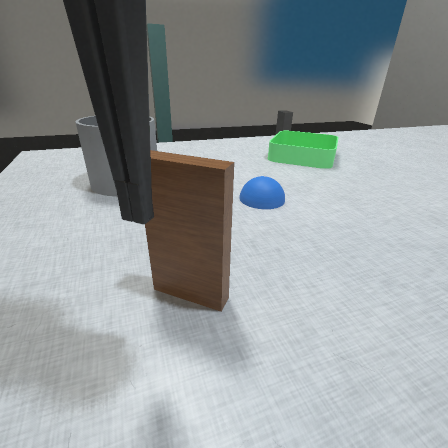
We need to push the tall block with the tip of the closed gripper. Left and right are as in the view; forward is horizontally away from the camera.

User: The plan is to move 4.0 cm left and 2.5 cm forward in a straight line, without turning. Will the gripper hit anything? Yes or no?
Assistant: No
